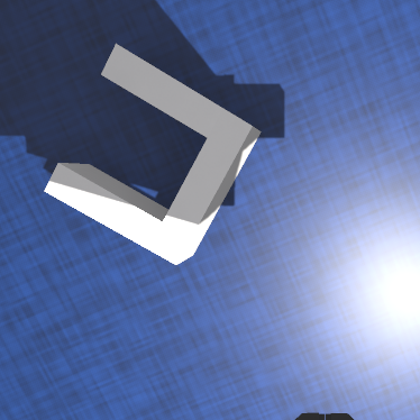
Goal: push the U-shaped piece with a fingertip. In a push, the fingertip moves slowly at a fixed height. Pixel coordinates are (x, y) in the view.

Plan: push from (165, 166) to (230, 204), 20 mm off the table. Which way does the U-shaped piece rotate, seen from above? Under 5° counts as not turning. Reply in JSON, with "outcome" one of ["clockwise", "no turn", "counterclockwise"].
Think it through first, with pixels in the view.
In the view, it goes mostly right.
The center of mass is at (170, 166).
The push's line passes through the center of mass.
Pushing right, through the center of mass, slides it with almost no turn.
Answer: {"outcome": "no turn"}
